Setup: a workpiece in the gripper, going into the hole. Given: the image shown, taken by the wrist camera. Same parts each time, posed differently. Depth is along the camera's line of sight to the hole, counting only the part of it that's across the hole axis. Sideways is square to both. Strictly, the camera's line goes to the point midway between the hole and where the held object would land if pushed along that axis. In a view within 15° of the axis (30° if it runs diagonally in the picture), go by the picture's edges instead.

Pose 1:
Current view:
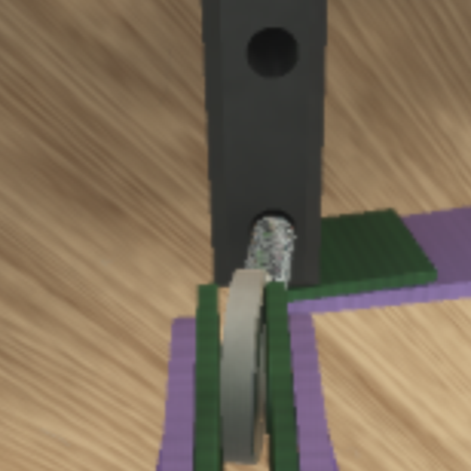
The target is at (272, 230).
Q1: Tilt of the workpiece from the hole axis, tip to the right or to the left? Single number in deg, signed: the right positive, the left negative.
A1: +7.9
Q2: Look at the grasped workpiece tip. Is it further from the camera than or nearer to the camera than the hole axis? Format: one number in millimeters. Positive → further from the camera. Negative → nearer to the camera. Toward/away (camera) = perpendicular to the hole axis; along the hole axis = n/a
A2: +0.3
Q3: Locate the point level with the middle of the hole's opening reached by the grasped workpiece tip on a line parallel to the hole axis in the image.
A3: (273, 231)

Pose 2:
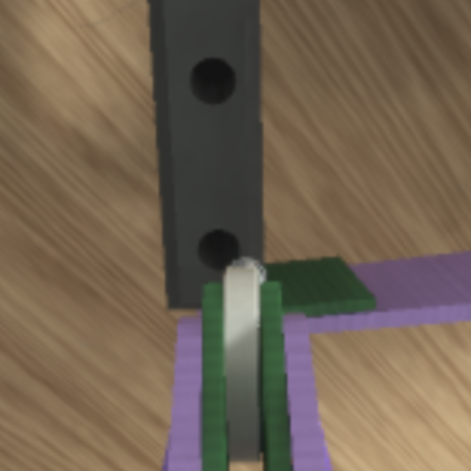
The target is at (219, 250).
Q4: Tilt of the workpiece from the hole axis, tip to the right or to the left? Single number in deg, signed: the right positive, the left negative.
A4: +1.2
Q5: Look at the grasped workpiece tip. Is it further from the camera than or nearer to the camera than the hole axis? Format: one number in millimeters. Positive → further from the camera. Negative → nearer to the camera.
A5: +0.2
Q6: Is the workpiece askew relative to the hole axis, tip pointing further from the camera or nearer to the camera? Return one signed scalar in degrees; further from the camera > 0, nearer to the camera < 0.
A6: +2.1
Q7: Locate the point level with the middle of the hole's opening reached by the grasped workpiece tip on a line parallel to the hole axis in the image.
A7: (244, 251)

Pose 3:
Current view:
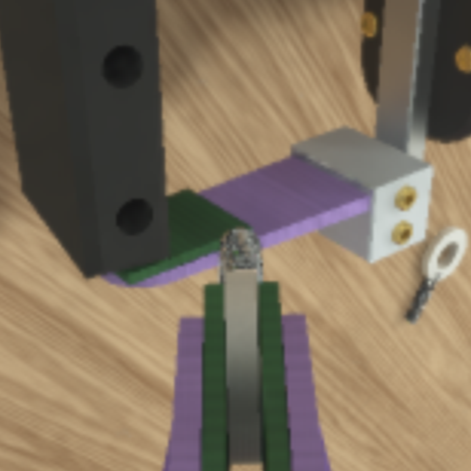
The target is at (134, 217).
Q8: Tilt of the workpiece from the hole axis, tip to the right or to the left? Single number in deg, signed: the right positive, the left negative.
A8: +19.5
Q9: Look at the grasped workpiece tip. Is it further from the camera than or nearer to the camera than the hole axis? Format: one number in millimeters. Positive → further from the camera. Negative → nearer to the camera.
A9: -3.6
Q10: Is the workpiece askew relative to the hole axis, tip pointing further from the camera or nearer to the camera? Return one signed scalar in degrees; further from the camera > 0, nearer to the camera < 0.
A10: +18.5
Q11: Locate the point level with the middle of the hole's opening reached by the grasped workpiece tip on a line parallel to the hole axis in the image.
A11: (159, 167)

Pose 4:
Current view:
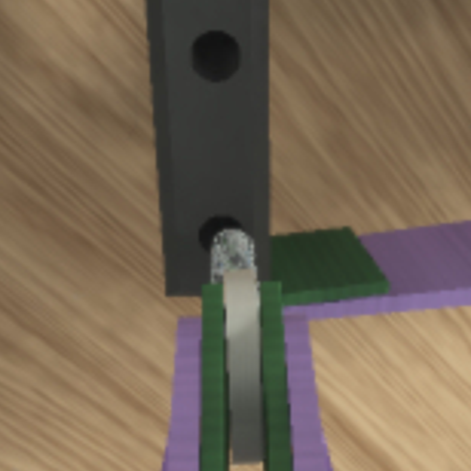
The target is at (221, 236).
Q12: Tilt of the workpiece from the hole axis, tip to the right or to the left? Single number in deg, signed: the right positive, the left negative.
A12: -1.9
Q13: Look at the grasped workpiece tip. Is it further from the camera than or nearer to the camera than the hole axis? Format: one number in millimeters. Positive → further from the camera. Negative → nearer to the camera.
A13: +1.2
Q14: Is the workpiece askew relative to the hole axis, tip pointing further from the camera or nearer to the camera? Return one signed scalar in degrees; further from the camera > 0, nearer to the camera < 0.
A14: -0.6
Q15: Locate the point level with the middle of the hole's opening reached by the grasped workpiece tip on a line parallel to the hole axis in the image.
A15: (232, 244)

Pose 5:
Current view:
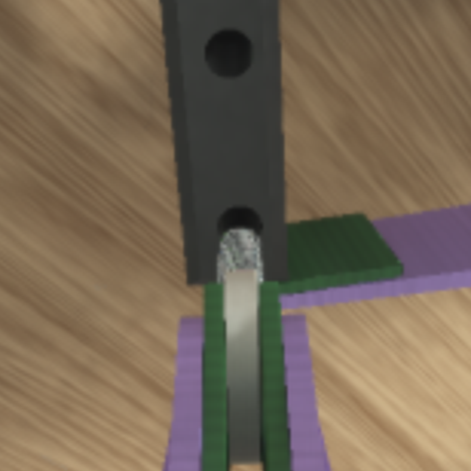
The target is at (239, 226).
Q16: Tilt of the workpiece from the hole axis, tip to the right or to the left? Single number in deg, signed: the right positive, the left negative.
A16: 0.0
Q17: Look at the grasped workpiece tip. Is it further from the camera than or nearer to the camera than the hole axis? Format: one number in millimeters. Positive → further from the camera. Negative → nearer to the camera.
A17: -0.2
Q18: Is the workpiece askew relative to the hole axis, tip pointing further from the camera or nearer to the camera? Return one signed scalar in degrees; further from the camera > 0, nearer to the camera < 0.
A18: 0.0
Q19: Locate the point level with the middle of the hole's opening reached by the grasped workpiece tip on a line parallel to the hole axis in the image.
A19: (239, 225)

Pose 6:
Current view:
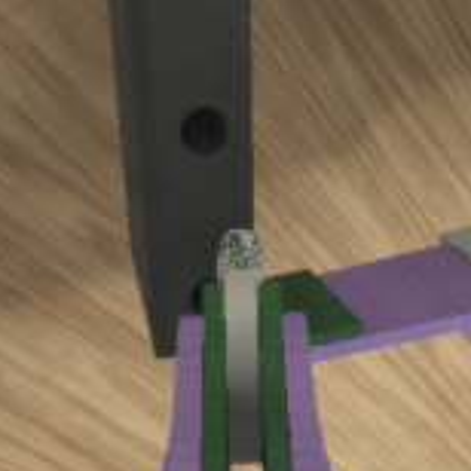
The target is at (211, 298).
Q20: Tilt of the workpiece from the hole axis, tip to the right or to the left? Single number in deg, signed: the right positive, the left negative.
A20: +10.0
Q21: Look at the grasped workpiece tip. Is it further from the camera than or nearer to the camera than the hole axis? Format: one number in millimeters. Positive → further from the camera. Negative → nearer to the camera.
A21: -6.6
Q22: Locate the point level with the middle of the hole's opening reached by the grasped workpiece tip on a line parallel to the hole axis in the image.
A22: (239, 244)

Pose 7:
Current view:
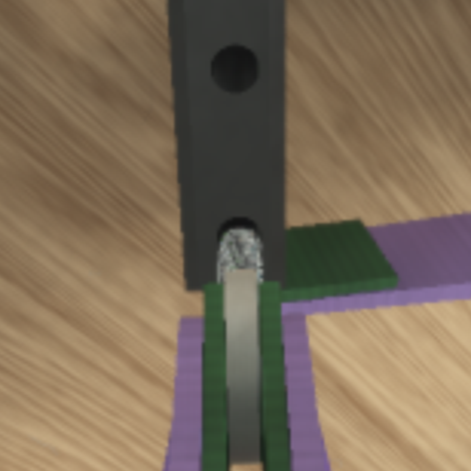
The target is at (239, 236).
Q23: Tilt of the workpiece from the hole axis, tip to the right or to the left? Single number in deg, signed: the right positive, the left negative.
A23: -0.2
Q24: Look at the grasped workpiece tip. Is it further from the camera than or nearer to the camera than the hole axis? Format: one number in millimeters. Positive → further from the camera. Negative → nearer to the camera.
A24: -2.4
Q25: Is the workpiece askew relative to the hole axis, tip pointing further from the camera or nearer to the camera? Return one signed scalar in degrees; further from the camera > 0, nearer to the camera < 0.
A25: +2.1
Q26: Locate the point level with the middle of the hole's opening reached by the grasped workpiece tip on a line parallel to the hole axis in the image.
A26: (239, 222)

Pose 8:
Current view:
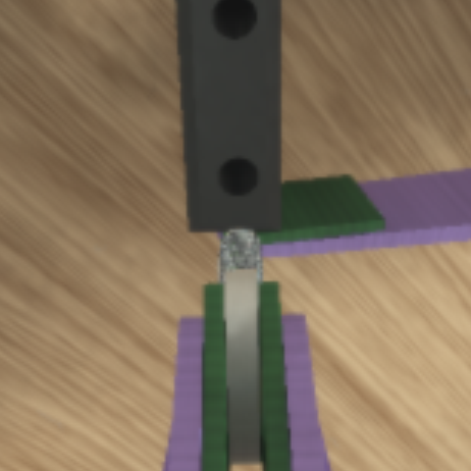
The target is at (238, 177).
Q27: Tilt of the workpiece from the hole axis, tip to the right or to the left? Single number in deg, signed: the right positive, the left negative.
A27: 0.0
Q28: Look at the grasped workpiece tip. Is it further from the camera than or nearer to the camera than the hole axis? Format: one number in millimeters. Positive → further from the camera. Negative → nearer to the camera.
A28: 0.0
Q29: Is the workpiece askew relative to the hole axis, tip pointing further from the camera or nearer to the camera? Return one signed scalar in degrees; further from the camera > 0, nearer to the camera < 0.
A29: 0.0
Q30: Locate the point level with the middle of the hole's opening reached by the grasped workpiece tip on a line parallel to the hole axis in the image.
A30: (238, 177)
